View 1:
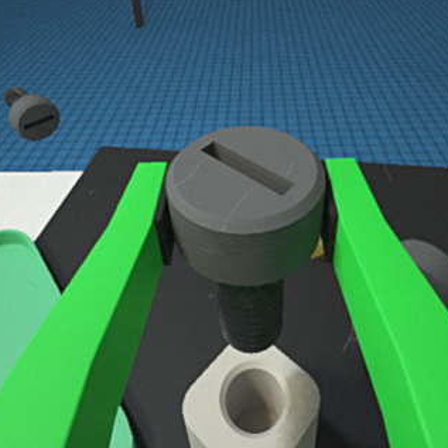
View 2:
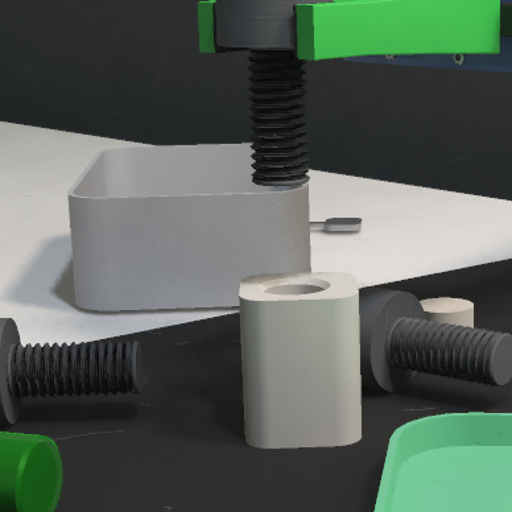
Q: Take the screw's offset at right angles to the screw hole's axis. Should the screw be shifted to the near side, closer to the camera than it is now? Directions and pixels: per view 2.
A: No
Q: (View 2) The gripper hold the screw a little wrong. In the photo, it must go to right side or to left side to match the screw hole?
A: Right side
